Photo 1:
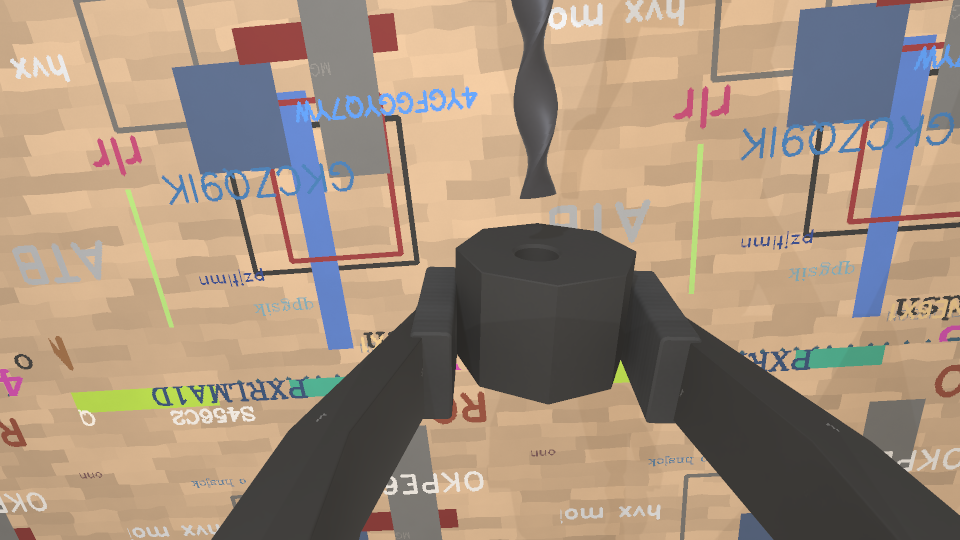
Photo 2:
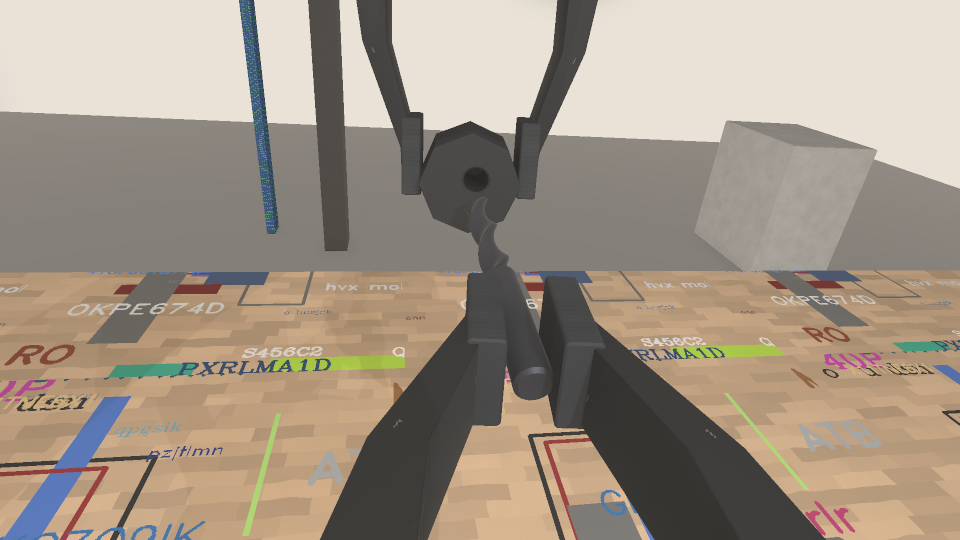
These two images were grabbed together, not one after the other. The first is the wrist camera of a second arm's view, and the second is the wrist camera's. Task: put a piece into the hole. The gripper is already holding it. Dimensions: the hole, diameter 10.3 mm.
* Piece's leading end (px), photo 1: (538, 195)
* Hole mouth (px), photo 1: (536, 252)
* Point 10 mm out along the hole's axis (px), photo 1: (539, 210)
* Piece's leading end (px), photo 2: (476, 203)
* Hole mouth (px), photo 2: (476, 180)
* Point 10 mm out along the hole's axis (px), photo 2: (477, 187)
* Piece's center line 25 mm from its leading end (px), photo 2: (484, 230)
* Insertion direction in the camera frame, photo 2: [-0.05, -0.44, 0.90]
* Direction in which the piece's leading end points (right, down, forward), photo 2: [-0.13, -0.49, 0.86]
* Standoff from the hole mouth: 12 mm
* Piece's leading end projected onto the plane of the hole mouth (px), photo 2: (474, 194)
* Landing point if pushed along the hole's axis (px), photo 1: (535, 243)
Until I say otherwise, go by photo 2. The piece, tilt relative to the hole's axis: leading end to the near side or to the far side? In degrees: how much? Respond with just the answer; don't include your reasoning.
4.4 degrees to the near side
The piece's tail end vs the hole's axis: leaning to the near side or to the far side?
Far side
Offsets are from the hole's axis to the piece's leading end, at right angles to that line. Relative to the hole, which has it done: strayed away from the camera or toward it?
away
